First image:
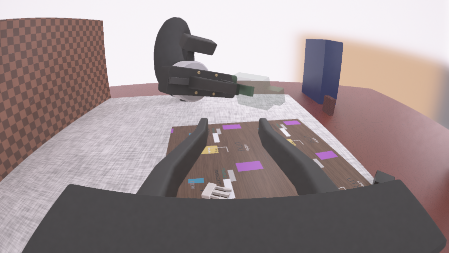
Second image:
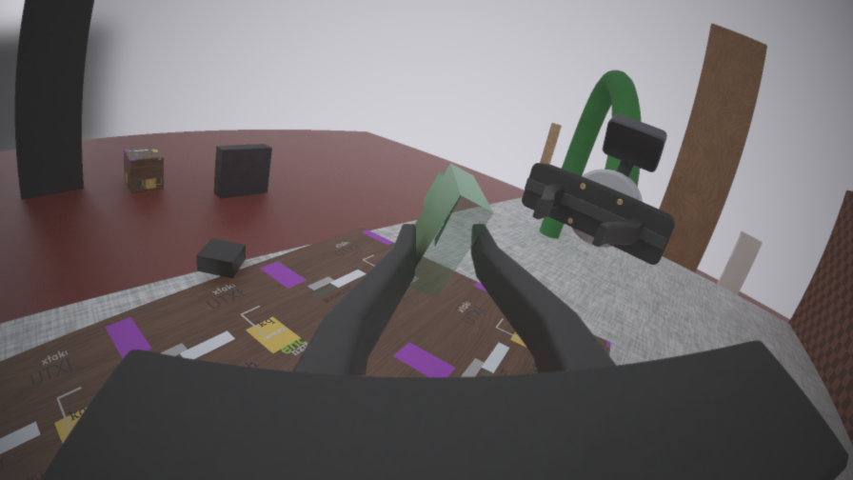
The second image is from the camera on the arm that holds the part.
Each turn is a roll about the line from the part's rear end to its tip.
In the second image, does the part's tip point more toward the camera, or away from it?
Away
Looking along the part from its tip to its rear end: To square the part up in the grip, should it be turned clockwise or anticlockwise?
Clockwise
